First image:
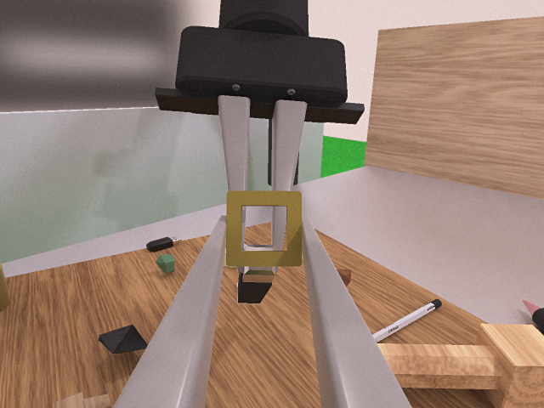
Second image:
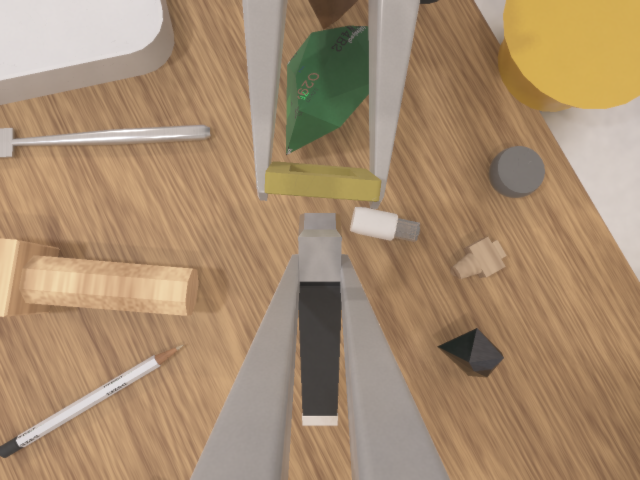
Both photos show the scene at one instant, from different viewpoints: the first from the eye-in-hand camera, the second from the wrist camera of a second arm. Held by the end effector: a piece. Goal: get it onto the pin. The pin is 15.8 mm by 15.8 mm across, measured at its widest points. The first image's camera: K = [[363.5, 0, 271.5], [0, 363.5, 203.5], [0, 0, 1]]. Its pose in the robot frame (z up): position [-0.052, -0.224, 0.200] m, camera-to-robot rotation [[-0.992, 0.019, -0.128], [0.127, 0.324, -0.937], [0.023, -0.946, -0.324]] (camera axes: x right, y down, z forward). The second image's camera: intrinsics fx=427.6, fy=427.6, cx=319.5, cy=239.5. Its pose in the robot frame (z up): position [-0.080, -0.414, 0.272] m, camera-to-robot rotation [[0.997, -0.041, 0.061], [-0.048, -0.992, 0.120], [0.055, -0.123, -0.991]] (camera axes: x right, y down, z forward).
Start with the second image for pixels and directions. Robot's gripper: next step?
Tilt the piece's back end 5 degrees left and 19 degrees closer to the camera, pivoting on its leading end. Move the piece 10 mm farther from the camera. Then slide it straight on.

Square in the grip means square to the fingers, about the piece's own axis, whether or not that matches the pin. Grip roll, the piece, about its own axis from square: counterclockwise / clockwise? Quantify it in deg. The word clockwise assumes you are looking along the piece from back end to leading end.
0 degrees
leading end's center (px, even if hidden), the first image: (264, 228)
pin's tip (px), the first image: (260, 258)
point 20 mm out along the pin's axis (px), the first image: (264, 248)
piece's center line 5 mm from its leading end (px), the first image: (264, 228)
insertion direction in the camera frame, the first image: [-0.11, 0.38, 0.92]
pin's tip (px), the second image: (320, 220)
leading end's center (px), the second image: (320, 189)
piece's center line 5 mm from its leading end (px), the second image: (321, 173)
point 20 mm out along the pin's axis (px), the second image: (320, 171)
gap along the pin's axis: 18 mm
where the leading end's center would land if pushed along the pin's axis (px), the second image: (320, 235)
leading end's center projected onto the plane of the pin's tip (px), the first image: (260, 239)
